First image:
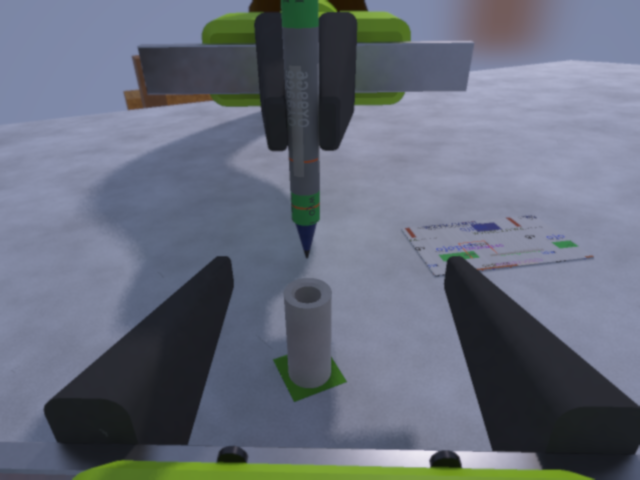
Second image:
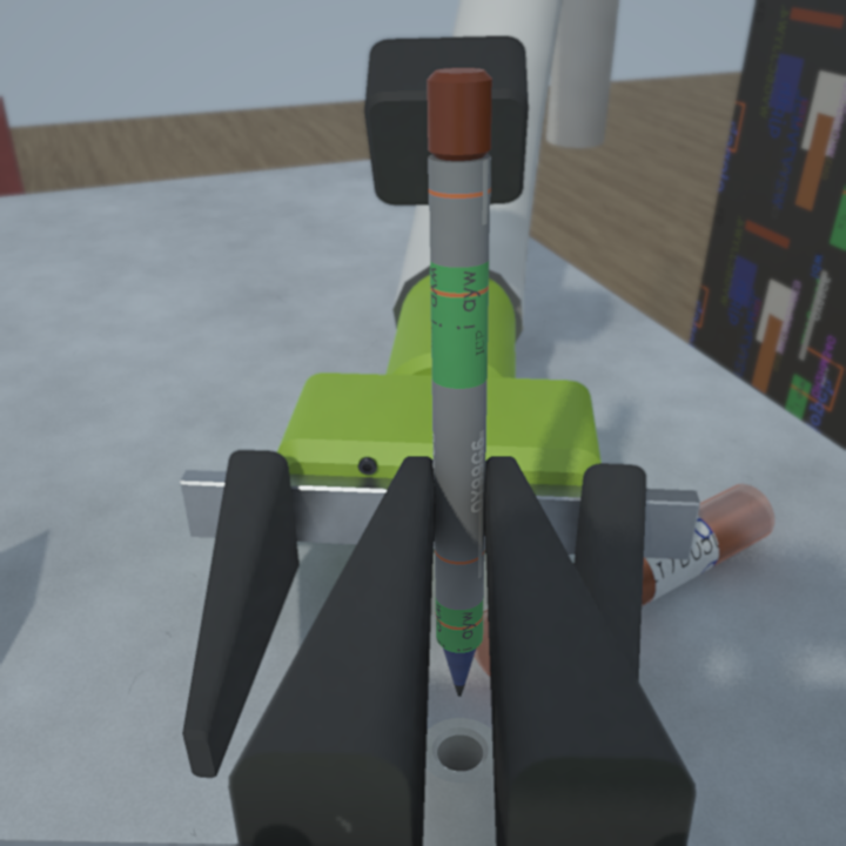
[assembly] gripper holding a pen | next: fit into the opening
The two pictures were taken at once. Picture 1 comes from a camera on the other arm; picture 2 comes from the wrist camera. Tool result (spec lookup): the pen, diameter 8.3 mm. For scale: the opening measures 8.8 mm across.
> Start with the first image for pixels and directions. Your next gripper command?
It's lined up and straight, so push it straight in.
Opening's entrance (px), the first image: [307, 292]
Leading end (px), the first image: [307, 257]
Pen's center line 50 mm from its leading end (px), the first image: [302, 88]
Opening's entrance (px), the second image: [460, 749]
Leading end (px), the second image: [459, 695]
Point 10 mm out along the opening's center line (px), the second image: [460, 710]
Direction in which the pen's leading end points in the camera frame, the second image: [0.02, 0.89, 0.46]
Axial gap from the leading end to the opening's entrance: 14 mm
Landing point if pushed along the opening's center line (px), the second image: [459, 748]
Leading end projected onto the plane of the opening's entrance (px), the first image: [308, 292]
